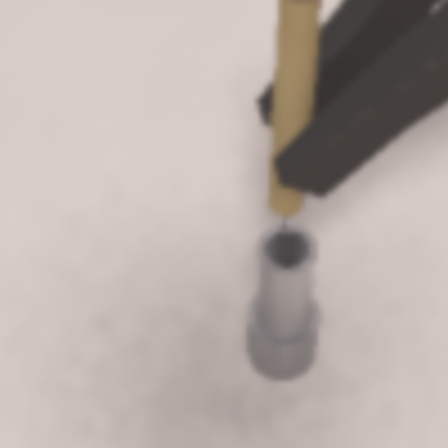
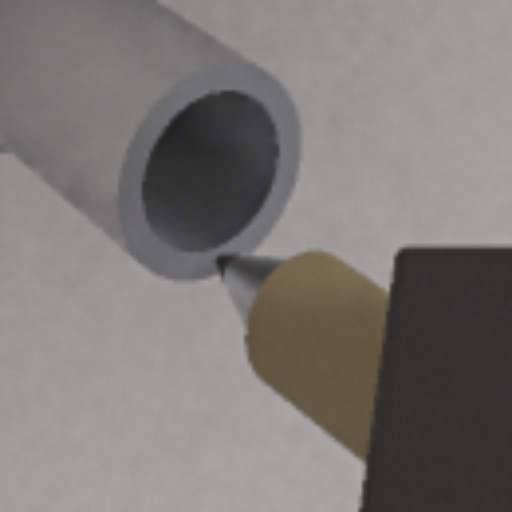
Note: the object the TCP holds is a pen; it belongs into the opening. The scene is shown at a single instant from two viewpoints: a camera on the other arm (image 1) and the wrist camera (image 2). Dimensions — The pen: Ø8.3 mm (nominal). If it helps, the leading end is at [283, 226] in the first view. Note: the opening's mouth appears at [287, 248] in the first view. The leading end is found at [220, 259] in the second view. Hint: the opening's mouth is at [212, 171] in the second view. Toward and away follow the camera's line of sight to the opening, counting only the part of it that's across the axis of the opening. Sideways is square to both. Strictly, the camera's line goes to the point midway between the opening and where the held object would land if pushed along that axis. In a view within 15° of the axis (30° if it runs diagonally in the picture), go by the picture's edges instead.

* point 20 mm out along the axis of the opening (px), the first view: [290, 201]
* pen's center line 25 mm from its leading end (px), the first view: [287, 168]
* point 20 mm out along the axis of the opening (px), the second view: [366, 286]
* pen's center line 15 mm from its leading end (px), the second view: [334, 343]
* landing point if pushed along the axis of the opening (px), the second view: [210, 251]
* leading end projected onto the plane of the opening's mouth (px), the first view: [283, 229]
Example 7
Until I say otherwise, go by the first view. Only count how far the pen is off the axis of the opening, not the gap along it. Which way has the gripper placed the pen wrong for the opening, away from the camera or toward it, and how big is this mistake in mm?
Away from the camera, 5.3 mm.
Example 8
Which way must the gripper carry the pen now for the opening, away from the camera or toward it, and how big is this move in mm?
Toward the camera, 5.3 mm.
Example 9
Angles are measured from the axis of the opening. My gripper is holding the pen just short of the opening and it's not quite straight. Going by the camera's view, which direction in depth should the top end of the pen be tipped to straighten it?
Away from the camera
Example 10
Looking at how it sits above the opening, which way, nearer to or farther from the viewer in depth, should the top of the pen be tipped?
Away from the viewer
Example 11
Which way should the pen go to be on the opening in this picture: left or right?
right
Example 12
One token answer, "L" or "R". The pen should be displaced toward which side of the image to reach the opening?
R
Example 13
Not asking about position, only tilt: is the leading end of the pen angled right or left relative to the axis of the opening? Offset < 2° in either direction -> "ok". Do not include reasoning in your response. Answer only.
ok
